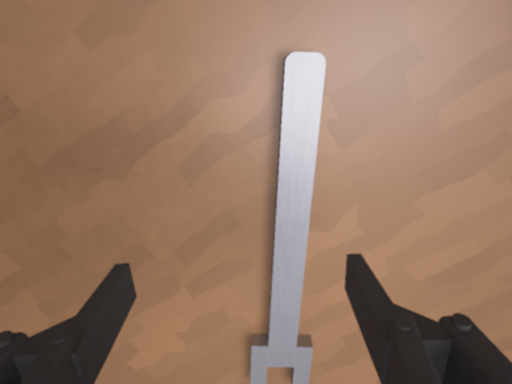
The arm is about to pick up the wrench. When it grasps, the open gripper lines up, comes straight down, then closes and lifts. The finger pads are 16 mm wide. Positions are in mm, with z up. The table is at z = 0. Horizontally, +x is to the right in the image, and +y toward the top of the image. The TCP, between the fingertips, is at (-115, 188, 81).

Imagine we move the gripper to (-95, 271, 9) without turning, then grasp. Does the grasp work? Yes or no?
No

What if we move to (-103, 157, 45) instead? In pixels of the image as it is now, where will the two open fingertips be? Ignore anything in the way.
(188, 286) and (345, 279)

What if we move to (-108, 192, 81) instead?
(150, 271) and (365, 262)
